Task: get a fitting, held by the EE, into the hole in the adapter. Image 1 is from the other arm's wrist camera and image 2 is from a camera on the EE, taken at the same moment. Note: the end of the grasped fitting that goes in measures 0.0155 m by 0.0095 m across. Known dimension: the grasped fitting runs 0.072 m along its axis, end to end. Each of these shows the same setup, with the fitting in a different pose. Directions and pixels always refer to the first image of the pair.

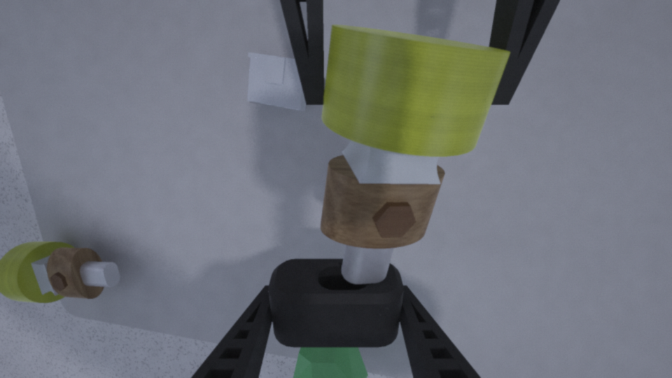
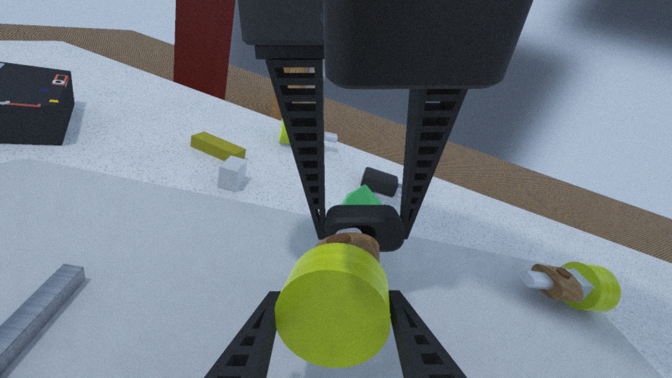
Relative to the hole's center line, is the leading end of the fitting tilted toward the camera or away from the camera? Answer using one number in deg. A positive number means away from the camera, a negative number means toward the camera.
2
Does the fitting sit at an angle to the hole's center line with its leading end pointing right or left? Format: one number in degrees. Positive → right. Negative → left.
-8
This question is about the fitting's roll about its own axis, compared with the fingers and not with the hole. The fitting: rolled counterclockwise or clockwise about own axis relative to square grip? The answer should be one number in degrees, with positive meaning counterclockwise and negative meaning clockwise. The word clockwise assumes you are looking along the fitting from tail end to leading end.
13
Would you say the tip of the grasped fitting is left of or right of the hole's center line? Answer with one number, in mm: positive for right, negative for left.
7
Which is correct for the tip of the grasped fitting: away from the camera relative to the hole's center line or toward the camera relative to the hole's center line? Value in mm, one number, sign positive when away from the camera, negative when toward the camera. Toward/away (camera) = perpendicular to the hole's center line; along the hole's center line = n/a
0
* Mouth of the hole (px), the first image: (343, 275)

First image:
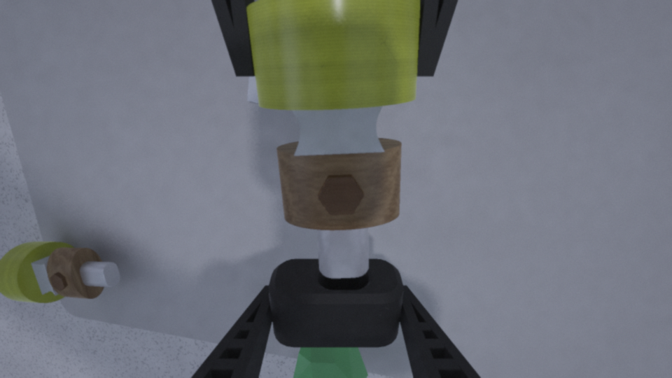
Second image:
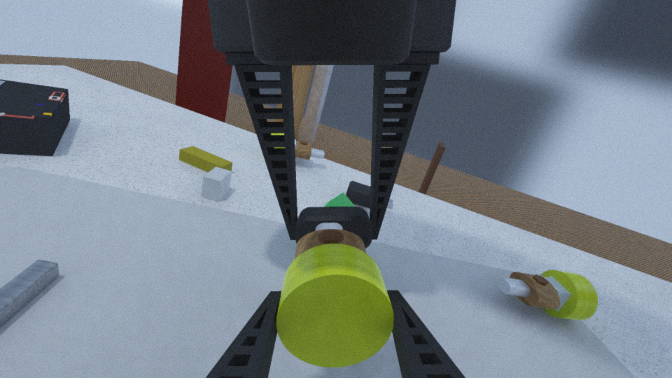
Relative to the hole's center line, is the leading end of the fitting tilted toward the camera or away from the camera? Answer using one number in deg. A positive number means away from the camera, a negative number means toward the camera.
-6
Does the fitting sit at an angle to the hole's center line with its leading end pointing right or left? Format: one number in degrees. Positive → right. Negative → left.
3
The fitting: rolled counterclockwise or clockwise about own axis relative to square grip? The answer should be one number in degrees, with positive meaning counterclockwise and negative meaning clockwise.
0
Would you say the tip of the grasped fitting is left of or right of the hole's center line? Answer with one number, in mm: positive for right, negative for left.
0
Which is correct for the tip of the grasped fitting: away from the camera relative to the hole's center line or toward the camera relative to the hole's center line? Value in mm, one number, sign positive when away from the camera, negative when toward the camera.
-5
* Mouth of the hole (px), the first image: (343, 275)
